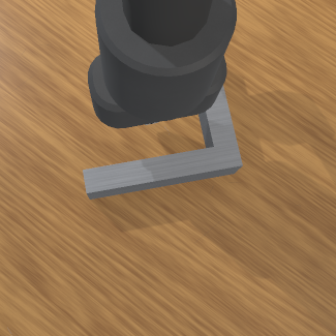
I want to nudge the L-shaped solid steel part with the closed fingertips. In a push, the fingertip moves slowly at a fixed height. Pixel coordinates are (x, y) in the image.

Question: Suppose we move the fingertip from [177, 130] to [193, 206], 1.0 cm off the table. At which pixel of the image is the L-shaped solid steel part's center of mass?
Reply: [182, 140]

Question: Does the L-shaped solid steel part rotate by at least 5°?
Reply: No.
